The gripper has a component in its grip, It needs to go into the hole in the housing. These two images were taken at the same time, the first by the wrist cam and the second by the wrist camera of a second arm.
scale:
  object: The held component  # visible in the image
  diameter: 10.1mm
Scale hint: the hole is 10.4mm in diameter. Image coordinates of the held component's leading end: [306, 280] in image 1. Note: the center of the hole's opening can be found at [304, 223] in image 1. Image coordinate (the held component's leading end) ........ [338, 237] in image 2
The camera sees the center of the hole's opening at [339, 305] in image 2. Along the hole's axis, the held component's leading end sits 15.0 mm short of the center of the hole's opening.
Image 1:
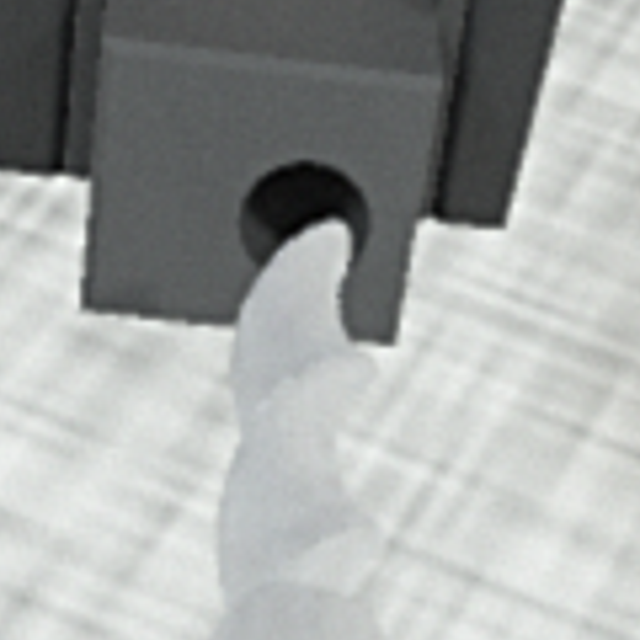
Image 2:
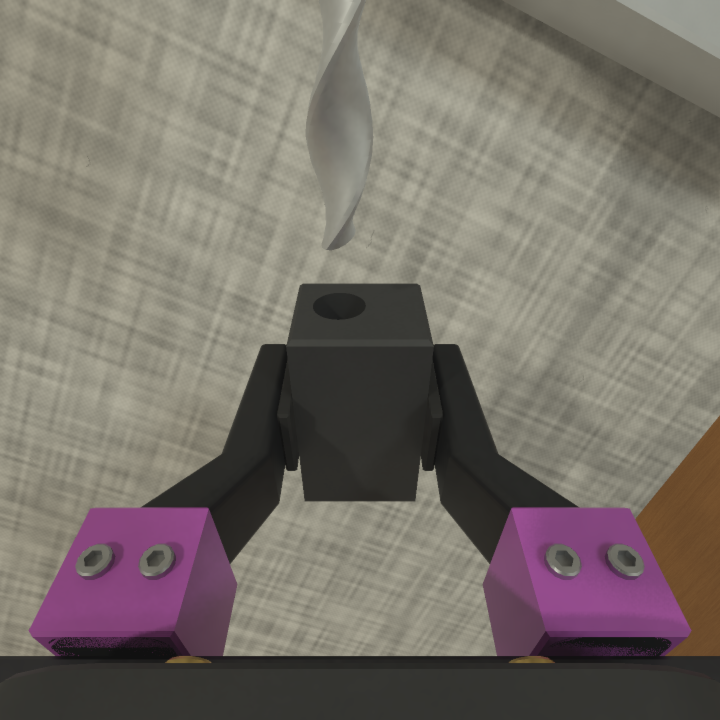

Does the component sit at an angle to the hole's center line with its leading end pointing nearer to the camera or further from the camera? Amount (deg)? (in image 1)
Further, 6 degrees

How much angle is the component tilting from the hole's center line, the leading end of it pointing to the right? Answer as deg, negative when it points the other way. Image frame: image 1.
1

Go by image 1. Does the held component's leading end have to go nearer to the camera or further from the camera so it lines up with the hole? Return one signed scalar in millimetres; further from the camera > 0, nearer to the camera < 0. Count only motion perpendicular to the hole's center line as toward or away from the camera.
2

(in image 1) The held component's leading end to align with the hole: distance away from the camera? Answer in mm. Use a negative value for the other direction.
2
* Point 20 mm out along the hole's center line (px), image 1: [308, 342]
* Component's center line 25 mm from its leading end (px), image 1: [303, 418]
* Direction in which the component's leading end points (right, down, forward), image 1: [0.02, -0.55, 0.83]
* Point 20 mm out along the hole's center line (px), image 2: [336, 203]
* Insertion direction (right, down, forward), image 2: [0.00, 0.80, 0.60]
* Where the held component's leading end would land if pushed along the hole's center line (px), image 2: [341, 311]
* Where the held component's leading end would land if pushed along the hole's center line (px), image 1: [303, 194]

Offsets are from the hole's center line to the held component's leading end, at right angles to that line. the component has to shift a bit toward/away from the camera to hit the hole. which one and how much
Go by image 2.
away, 2 mm

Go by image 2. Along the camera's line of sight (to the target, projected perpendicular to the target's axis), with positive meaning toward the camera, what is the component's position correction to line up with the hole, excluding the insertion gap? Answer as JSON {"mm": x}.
{"mm": -2}
